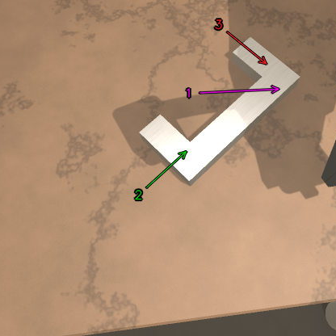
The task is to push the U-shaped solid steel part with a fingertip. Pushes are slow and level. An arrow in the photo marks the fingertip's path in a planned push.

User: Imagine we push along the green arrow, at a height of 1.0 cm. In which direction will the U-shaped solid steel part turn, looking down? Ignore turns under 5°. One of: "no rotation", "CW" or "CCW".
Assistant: no rotation
